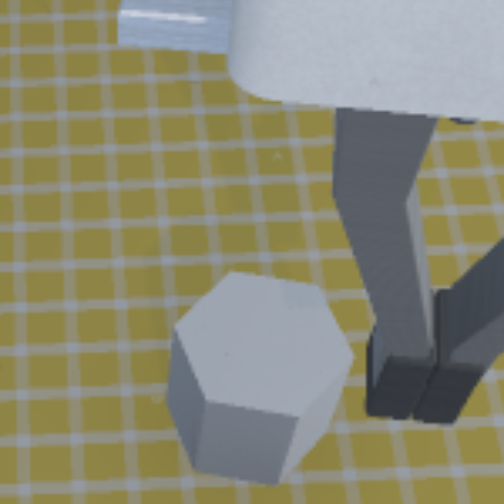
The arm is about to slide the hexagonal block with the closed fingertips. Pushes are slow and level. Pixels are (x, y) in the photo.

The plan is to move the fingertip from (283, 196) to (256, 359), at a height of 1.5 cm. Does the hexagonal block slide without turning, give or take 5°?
Yes.
